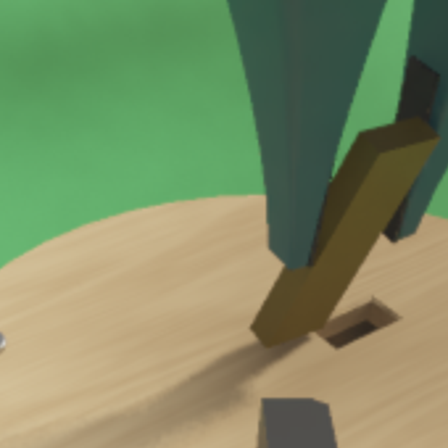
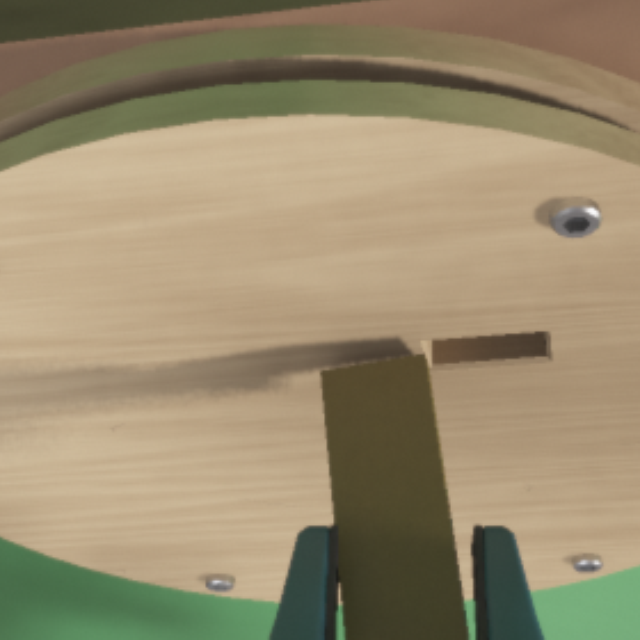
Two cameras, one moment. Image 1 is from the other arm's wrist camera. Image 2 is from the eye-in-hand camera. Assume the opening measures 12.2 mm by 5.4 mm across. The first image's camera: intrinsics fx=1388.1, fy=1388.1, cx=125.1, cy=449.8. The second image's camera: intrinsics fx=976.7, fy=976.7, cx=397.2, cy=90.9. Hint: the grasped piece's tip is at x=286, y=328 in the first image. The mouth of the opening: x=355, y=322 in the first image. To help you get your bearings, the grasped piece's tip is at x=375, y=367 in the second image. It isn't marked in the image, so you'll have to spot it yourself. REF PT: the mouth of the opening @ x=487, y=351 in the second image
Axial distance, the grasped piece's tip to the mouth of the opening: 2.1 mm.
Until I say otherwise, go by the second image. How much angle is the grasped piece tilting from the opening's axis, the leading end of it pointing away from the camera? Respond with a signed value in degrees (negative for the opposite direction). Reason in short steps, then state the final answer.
If it were straight, the grasped piece would be seen about 61° from end-on
It's seen about 74° from end-on
Its tail end leans 74 - 61 = 13° away from the camera, so its leading end points toward the camera
So: -13

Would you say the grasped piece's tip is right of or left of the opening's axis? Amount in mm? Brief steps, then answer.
Leading end at x=375, y=367, opening at x=487, y=351
Gap along the axis ≈ 2.1 mm
Pushed straight in, it lands at x=375, y=349
Its miss has a component of 111.9 px left
Scale that way ≈ 9.65 px/mm
Offset = 111.9 / 9.65 = 11.6 mm
So: Left, 11.6 mm

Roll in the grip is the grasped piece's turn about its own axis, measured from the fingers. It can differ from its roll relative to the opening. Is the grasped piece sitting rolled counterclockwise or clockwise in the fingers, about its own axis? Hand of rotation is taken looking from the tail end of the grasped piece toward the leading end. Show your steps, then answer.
Across its leading end, its midline runs from x=323, y=376 to x=426, y=358
Square in the fingers, that would run from x=322, y=374 to x=427, y=360
So it's rolled about 7° counterclockwise
So: Counterclockwise

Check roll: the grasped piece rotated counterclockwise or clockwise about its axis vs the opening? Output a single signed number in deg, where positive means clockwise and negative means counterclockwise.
+1

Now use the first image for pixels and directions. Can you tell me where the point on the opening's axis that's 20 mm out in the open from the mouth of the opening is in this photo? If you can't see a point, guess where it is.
x=385, y=199

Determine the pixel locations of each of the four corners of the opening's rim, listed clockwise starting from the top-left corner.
x=310, y=326, x=372, y=298, x=399, y=317, x=336, y=347

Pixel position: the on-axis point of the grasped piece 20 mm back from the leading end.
x=349, y=221

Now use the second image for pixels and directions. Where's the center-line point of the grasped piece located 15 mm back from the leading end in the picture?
x=394, y=525

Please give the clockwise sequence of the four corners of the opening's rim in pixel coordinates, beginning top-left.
x=425, y=342, x=545, y=333, x=547, y=360, x=432, y=369

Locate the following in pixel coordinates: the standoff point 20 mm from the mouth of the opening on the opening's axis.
x=501, y=552

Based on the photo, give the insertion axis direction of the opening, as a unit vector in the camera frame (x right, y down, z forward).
[0.00, -0.71, 0.70]

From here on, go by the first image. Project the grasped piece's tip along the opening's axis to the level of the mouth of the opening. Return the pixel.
x=283, y=340

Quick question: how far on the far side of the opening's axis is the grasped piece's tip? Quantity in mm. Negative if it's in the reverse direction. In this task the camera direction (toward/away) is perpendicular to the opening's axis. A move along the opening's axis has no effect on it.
-7.5

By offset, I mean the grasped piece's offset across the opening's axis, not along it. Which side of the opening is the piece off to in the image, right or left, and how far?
Left, 8.9 mm
